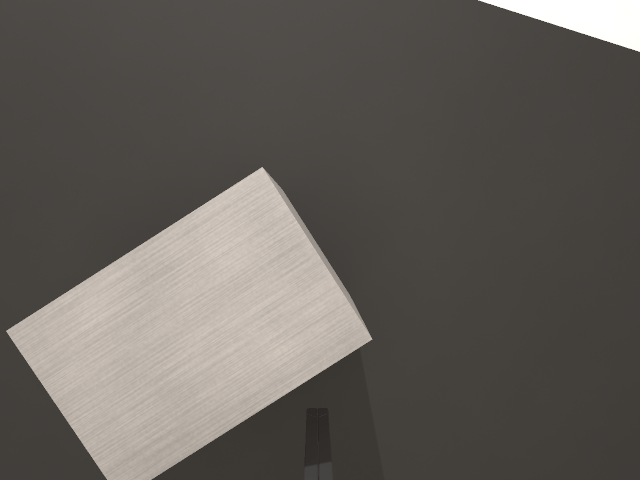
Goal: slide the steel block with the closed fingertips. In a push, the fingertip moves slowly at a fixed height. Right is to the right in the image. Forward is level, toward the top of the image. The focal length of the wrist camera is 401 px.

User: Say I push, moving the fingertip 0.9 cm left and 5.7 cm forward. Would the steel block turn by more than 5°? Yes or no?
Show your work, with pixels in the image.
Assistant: The push goes from [317, 418] to [293, 269].
In the image, it goes mostly up.
The center of mass is at [220, 308]. Projected to the push's height, it's at [232, 297].
The push's line passes right of the center of mass.
Pushing up, right of the center of mass, turns it counterclockwise.
Answer: Yes

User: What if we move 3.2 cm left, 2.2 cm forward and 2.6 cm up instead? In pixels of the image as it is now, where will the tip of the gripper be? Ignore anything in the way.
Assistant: [217, 390]

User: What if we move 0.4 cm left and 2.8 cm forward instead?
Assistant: [307, 347]

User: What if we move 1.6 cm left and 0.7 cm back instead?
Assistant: [277, 438]

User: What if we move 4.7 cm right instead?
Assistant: [438, 417]
